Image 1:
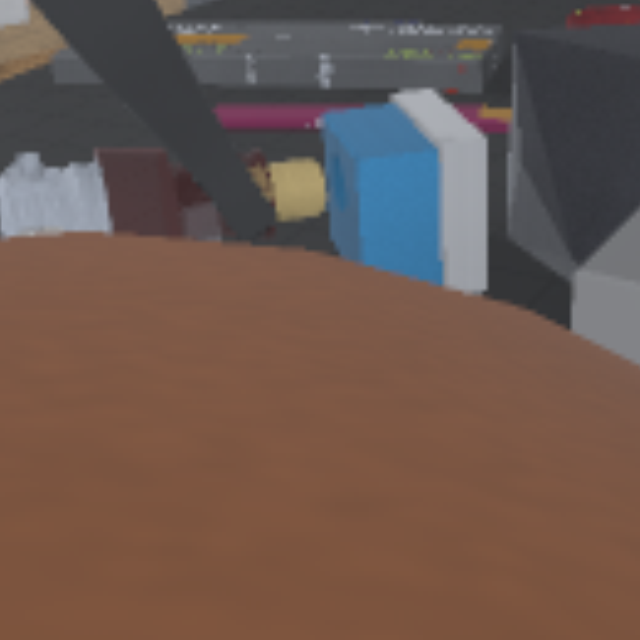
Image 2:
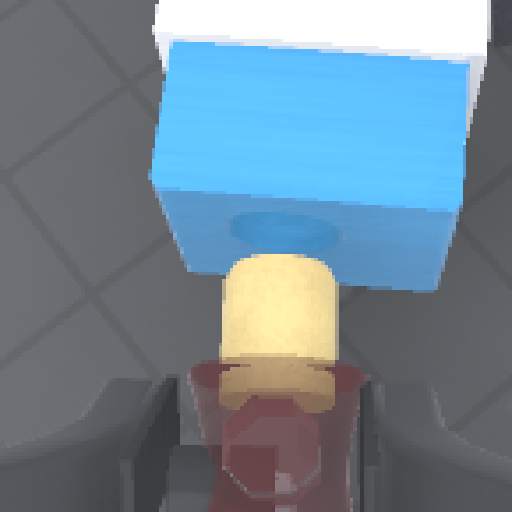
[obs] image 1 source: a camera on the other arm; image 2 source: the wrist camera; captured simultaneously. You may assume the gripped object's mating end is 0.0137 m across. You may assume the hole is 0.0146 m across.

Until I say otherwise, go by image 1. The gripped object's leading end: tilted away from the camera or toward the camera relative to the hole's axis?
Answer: away
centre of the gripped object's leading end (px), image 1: (318, 186)
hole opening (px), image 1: (338, 183)
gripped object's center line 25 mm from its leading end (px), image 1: (215, 201)
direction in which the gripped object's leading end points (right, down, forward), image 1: [0.97, -0.16, 0.17]
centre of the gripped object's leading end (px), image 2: (280, 270)
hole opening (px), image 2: (284, 232)
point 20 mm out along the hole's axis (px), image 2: (268, 392)
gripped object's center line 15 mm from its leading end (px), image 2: (277, 391)
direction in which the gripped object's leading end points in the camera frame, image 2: [0.01, -0.94, 0.33]
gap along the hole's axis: 4.9 mm
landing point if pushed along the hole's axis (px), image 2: (284, 233)
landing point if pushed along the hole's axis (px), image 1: (338, 183)
